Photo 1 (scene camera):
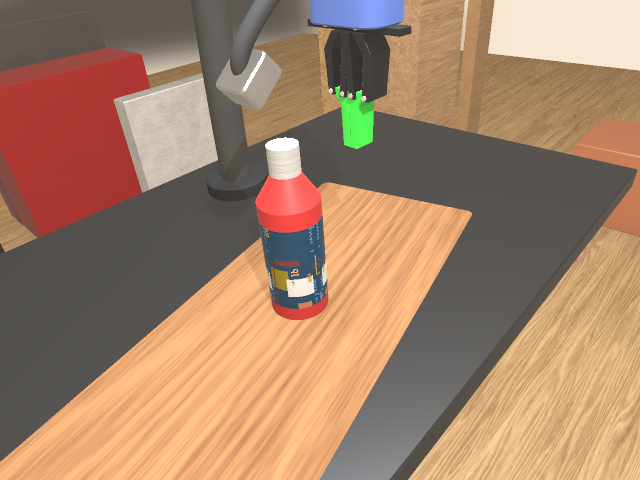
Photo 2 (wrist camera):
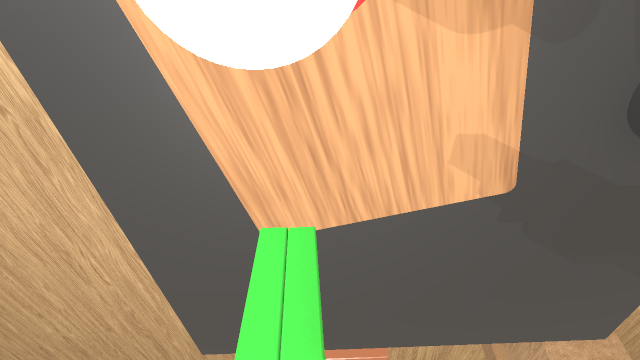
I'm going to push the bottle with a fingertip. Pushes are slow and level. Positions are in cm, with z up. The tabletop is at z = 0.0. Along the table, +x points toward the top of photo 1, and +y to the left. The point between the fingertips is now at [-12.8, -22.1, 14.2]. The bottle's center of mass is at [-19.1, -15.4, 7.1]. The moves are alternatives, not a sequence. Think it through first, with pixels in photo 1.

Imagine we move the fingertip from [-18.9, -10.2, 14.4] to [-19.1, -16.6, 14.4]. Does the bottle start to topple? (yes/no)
Center of mass: [293, 243]
Path: [226, 176] to [300, 173]
The push is 14.4 cm up, and the edge of the base is 2.9 cm past the center of mass.
Tipping takes table friction over about 0.2, and most tables have more.
Answer: yes

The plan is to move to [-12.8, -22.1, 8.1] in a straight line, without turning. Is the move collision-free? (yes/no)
Path of the gripper's tip: [358, 143] to [359, 198]
Height above the table: 14.2 cm to 8.1 cm
After 4.6 cm, the body of the gripper hits the bottle at [269, 149].
Answer: no

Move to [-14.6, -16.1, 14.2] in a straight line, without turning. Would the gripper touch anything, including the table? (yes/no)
Path of the gripper's tip: [358, 143] to [296, 154]
Height above the table: 14.2 cm to 14.2 cm
Nothing is in the way.
Answer: no
